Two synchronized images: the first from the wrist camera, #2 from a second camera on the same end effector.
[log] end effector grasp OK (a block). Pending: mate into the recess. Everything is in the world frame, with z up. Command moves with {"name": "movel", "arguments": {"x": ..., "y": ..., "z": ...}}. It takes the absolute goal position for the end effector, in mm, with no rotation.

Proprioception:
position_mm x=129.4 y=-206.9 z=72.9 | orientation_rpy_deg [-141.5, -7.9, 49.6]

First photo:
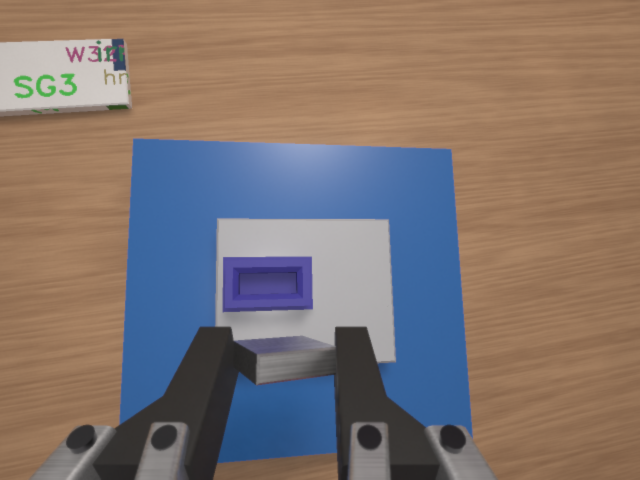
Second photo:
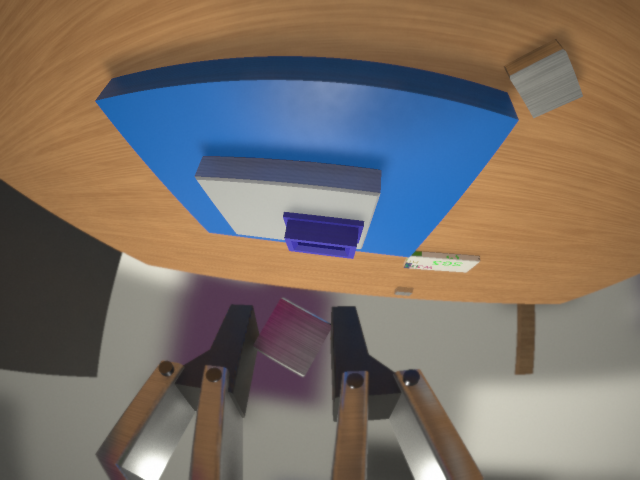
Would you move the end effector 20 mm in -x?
{"name": "movel", "arguments": {"x": 109.4, "y": -206.9, "z": 72.9}}
